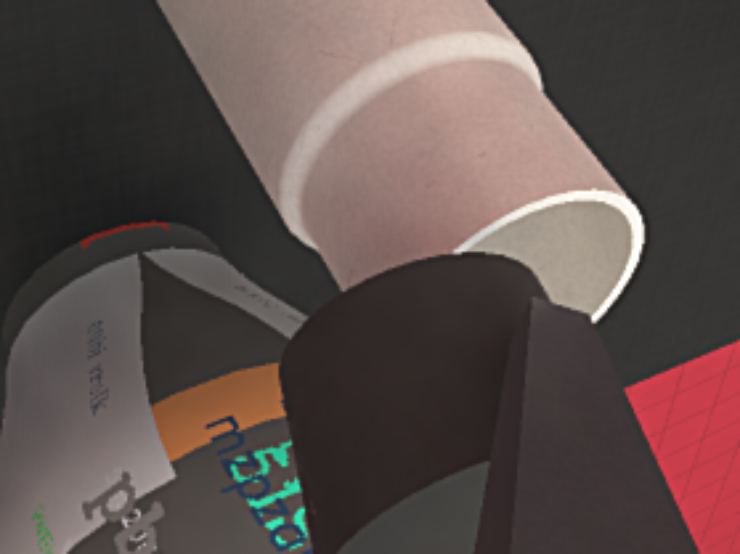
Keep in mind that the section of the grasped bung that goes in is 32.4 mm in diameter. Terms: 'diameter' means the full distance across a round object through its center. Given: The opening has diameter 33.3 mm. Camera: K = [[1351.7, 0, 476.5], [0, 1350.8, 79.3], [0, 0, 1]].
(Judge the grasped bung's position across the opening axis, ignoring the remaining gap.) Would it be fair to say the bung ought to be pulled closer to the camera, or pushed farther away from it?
pushed

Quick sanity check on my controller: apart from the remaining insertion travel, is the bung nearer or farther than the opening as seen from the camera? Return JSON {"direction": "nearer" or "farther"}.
{"direction": "nearer"}

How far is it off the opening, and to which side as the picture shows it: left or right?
13 mm to the left

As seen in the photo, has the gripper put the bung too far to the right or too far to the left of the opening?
It has put it too far to the left.

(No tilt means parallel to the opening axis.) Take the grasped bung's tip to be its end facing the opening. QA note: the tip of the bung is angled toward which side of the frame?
Right
